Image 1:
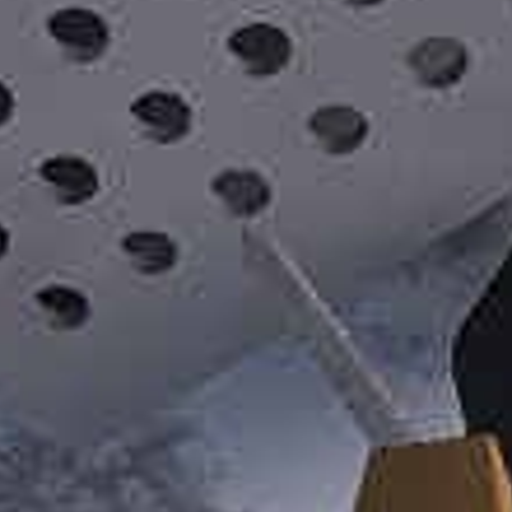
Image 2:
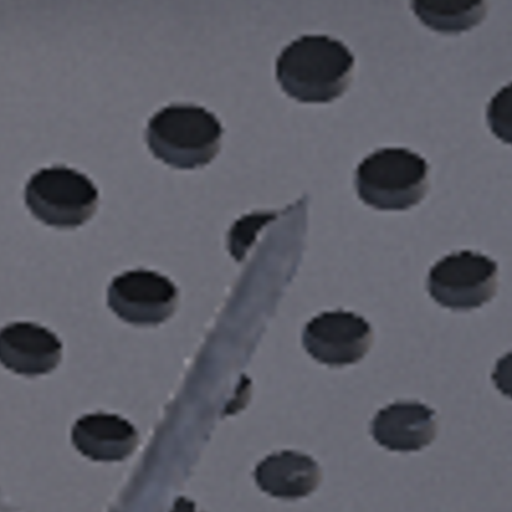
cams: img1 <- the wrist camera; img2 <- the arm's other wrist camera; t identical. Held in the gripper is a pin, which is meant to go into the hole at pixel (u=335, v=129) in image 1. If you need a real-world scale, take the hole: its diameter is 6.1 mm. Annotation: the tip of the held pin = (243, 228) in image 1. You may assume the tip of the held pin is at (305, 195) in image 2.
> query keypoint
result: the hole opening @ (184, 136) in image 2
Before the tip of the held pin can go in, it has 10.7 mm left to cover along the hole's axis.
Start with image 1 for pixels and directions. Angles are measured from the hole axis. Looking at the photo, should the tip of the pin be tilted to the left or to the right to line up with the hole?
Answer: To the right.
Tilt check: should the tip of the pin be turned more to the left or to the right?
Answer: right
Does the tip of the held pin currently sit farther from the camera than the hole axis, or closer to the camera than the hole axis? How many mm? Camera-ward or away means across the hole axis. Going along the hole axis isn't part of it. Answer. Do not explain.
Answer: 2.2 mm farther
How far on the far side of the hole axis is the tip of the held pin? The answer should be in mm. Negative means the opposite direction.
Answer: 2.2
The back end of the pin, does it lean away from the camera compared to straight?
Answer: No
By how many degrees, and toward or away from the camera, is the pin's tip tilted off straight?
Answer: 8 degrees, away from the camera.
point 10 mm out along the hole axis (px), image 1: (346, 193)
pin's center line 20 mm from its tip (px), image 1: (325, 343)
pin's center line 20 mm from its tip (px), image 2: (203, 390)
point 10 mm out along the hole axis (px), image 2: (173, 210)
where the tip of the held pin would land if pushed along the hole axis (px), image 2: (309, 116)
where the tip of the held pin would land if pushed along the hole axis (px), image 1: (238, 159)
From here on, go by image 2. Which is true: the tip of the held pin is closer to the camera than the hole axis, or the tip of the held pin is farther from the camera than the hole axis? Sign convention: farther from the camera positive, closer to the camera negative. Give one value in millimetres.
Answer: -2.9
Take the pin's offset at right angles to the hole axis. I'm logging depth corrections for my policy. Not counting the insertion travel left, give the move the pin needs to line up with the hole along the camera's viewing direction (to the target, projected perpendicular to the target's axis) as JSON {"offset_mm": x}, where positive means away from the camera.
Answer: {"offset_mm": 2.9}
